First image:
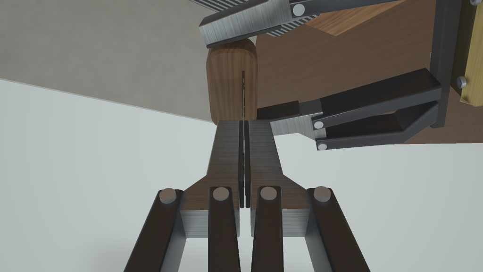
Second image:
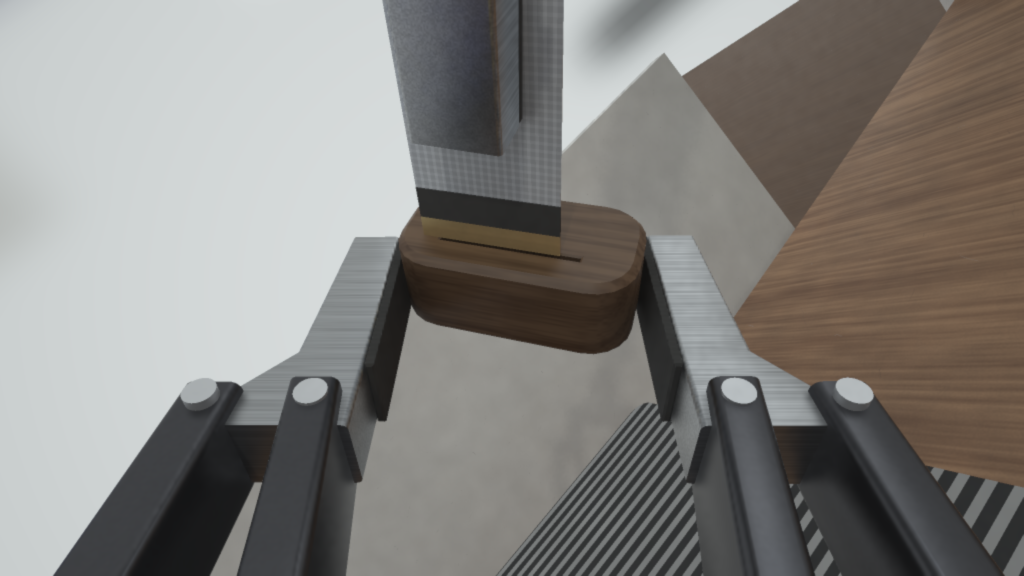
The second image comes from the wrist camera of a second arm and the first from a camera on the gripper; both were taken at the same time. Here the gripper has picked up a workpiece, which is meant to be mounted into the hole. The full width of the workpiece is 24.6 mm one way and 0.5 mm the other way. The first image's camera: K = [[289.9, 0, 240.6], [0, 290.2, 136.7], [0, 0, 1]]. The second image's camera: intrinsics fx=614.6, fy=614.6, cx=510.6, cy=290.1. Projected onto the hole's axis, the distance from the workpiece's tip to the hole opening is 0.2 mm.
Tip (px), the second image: (490,244)
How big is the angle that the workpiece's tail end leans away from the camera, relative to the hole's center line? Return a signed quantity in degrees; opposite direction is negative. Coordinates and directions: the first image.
0
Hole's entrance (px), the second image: (508,247)
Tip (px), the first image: (243,101)
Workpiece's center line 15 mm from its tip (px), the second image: (484,169)
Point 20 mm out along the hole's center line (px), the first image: (243,120)
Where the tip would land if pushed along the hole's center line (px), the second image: (490,245)
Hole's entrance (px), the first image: (243,95)
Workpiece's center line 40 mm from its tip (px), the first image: (244,159)
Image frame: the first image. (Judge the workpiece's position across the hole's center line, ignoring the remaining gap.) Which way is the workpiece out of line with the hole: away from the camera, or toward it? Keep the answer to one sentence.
It is out of line away from the camera.
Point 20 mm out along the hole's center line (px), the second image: (502,144)
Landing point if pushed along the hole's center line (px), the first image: (243,101)
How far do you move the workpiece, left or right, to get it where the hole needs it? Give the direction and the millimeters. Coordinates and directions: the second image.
3.1 mm right
